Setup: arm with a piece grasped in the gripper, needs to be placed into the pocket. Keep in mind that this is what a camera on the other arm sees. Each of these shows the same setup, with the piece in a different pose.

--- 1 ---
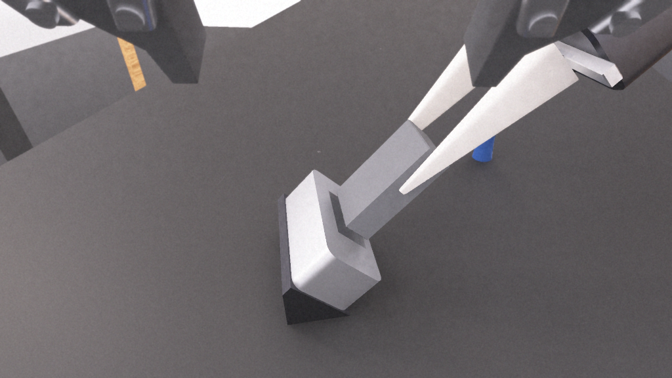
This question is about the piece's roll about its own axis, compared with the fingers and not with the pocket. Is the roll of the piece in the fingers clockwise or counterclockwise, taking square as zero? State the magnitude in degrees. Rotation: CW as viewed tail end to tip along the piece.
0°

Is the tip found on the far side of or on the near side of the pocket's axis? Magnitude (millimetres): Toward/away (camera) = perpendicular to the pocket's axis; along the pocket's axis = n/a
0.0 mm

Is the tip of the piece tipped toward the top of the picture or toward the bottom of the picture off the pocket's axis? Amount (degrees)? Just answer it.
0°
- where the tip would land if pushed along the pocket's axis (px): [346, 218]

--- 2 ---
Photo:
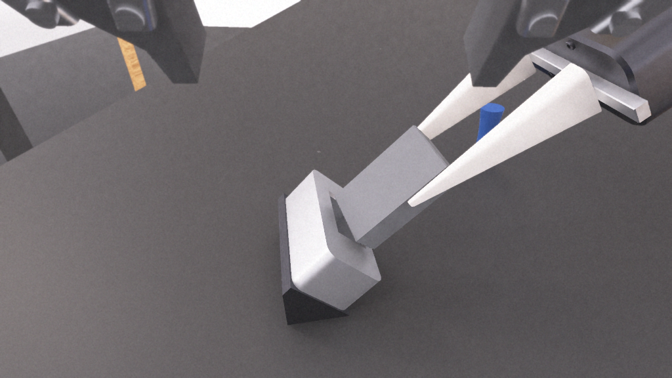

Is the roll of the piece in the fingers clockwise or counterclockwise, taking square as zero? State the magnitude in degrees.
14° counterclockwise

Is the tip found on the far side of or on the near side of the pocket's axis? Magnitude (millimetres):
7.3 mm to the near side

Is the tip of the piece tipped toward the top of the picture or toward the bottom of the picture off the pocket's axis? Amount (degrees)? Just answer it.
2° up
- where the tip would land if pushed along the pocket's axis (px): [348, 226]
